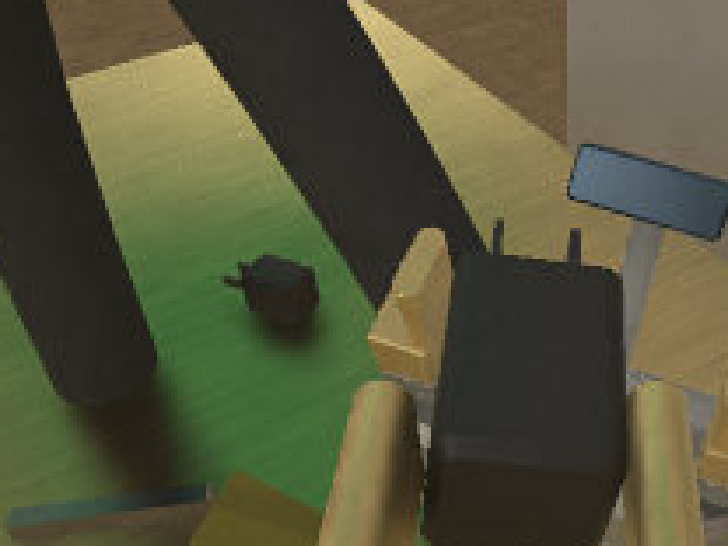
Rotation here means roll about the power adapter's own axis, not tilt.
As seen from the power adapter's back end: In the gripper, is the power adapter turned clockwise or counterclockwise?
Clockwise

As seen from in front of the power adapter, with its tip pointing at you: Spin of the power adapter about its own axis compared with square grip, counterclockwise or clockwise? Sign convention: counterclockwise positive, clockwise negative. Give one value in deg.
+9

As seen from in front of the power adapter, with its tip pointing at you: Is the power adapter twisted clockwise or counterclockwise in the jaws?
Counterclockwise

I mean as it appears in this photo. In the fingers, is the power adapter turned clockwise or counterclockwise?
Clockwise
